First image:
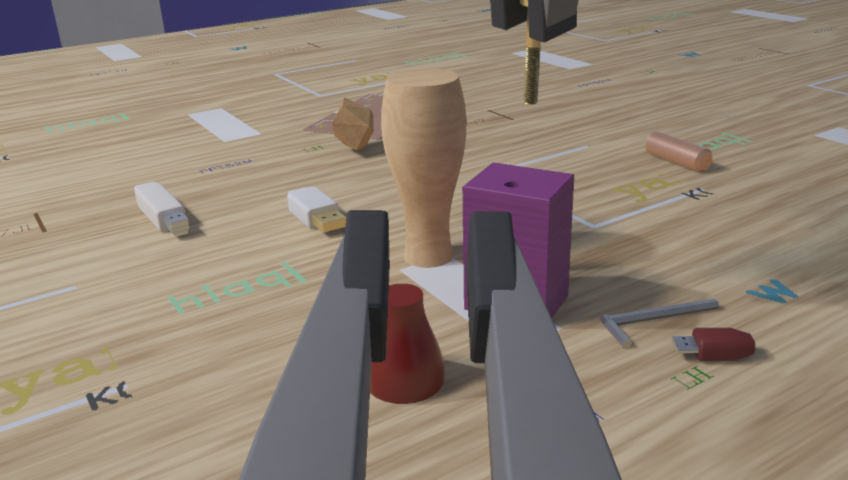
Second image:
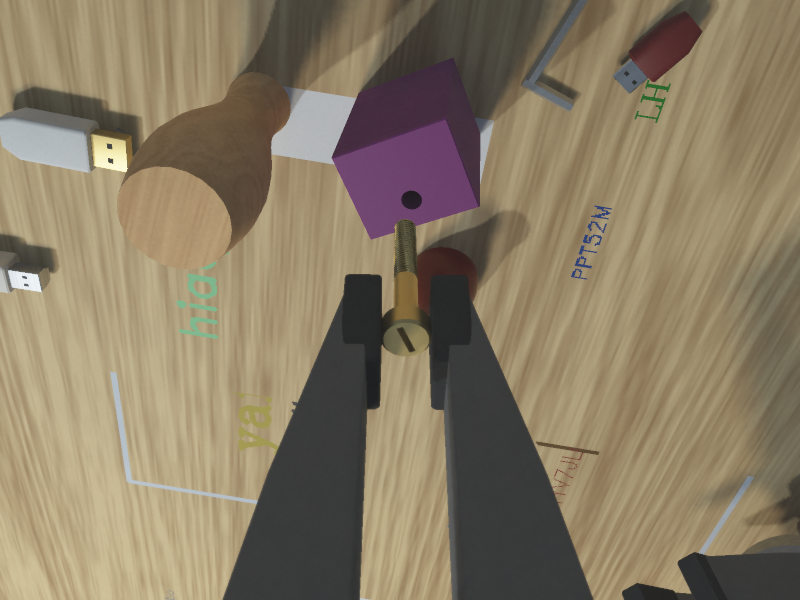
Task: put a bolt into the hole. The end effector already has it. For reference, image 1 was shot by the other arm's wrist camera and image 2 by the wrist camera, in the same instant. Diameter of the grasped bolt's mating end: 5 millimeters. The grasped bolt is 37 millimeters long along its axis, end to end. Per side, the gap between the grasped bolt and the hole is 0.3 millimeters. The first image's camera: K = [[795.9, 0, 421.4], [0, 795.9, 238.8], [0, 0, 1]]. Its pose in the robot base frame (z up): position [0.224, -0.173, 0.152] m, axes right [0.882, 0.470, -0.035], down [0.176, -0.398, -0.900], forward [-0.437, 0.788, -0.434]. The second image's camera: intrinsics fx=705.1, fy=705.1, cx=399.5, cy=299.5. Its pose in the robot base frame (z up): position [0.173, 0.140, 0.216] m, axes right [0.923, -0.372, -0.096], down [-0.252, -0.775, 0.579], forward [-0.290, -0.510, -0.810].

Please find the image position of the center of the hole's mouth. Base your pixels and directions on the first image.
(512, 184)

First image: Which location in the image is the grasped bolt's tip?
(530, 102)

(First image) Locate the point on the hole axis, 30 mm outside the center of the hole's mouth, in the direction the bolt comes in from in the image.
(513, 99)

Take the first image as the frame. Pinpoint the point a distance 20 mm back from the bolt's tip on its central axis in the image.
(533, 43)

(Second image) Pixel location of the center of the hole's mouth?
(411, 200)

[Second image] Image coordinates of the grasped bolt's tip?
(405, 227)

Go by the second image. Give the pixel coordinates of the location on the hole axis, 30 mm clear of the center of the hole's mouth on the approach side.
(400, 260)

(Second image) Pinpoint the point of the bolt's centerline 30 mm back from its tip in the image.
(405, 313)

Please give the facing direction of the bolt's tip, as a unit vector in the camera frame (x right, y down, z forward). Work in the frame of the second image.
[0.00, -0.63, 0.77]

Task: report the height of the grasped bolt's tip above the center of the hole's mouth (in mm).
27.5 mm

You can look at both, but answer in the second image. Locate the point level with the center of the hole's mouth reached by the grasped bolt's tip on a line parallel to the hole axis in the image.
(414, 174)

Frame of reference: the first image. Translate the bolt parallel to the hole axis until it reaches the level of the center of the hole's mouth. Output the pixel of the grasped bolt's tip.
(528, 179)

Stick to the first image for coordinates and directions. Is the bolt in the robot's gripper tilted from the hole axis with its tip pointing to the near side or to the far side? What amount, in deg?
far side, 6 degrees

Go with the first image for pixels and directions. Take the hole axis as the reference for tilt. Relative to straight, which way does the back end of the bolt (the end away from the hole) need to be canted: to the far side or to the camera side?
Far side

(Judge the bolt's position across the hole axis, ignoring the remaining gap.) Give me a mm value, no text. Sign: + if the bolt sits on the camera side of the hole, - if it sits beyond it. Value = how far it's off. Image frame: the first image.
-4.8

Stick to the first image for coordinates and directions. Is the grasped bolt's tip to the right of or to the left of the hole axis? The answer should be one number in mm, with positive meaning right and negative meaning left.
+5.6

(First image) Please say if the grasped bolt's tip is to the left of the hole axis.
no

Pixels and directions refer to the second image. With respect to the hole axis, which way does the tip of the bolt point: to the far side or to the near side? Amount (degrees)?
near side, 3 degrees

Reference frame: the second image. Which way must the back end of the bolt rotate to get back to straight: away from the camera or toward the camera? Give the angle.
Toward the camera, 3°
